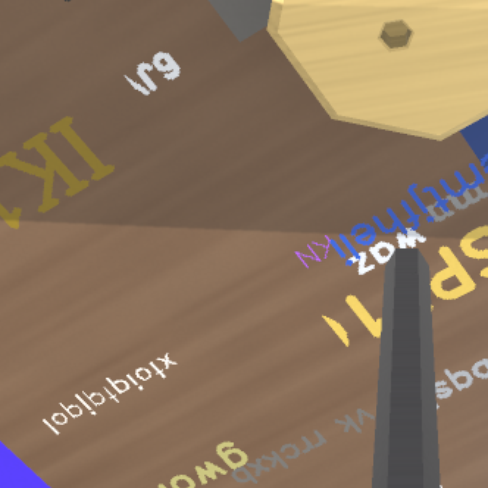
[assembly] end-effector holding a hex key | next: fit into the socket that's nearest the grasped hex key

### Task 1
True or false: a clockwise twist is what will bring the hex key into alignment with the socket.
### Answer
False
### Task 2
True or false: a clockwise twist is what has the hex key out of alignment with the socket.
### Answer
True
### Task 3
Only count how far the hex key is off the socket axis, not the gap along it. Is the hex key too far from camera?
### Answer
Yes
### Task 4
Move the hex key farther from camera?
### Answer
No
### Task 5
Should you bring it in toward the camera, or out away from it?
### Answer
In toward the camera
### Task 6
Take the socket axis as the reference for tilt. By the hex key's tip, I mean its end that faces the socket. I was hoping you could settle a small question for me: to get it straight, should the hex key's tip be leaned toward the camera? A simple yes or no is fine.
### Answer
Yes
